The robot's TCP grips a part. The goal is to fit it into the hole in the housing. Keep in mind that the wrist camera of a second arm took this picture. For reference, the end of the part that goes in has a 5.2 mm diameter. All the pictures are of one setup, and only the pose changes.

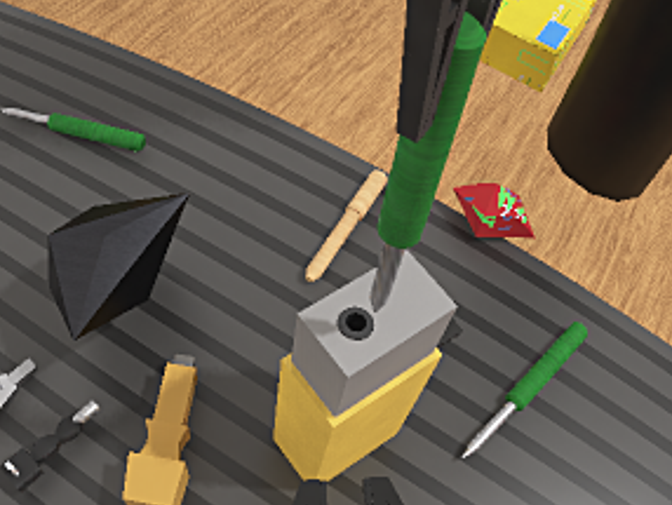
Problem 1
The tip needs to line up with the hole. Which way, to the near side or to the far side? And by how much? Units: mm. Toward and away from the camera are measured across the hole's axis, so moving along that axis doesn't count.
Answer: Far side, 1.2 mm
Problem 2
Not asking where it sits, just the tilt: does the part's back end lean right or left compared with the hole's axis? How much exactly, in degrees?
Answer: Left, 1°
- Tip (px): (374, 311)
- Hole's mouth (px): (356, 322)
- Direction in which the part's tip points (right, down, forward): [0.00, 0.38, 0.93]

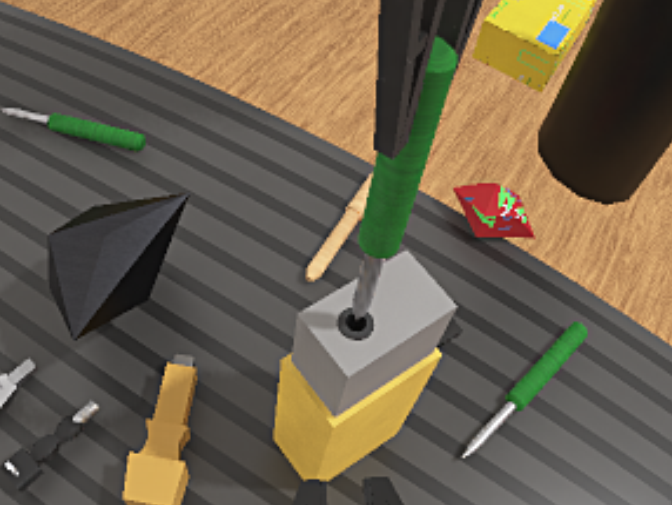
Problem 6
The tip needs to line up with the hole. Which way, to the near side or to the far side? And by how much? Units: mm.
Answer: 0.0 mm
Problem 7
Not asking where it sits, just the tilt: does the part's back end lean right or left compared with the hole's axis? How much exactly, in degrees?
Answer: 0°
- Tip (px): (356, 319)
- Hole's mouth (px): (356, 322)
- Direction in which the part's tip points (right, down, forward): [-0.01, 0.39, 0.92]

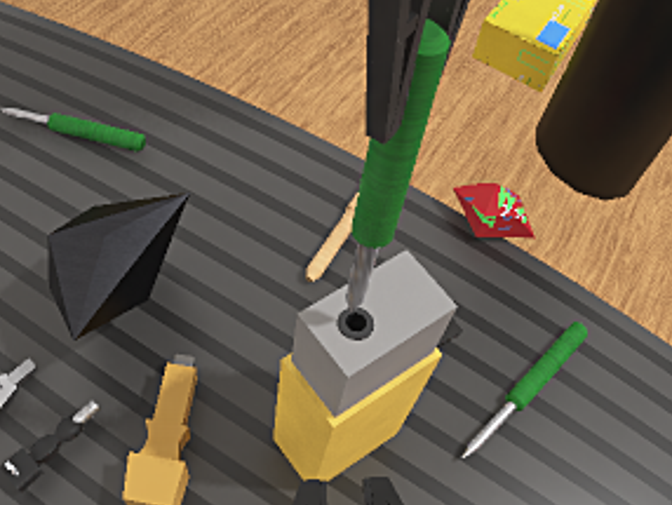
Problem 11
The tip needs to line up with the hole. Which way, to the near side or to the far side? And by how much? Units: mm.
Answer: Near side, 0.2 mm
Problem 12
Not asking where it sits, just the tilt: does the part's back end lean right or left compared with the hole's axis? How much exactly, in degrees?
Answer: 0°
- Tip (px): (351, 311)
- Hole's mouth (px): (356, 322)
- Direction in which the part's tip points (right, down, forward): [-0.01, 0.39, 0.92]

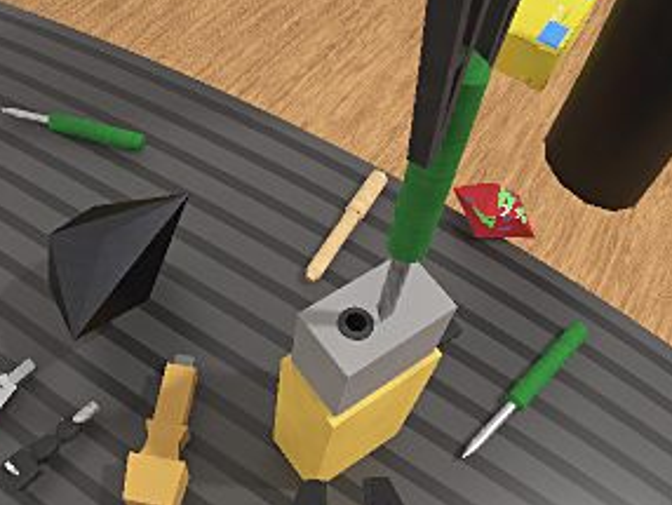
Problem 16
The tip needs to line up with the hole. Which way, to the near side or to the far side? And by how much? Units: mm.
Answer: Near side, 3.0 mm
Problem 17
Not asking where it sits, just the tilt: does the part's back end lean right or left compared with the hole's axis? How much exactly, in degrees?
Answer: 0°
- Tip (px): (381, 320)
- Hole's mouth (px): (356, 322)
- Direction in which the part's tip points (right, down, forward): [0.00, 0.38, 0.92]
